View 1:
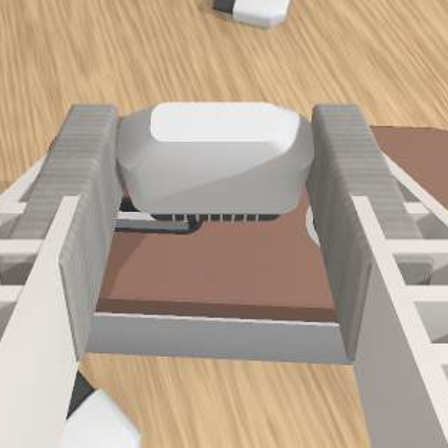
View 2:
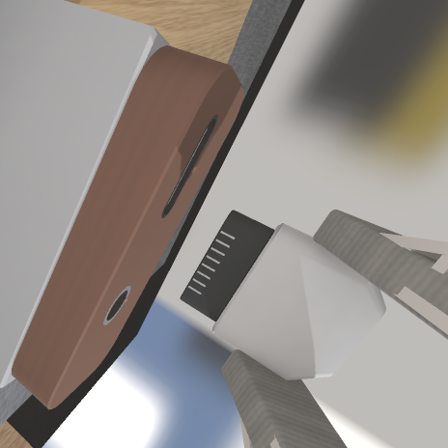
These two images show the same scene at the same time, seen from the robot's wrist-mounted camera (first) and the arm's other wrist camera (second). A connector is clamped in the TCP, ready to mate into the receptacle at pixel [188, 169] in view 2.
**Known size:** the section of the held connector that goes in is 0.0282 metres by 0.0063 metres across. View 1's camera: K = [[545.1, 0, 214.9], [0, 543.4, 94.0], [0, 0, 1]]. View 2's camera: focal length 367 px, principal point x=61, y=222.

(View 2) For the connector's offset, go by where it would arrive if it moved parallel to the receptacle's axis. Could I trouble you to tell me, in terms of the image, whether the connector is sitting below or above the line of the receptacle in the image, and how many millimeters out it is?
Below, 18.5 mm
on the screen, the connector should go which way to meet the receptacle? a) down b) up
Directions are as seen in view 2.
b
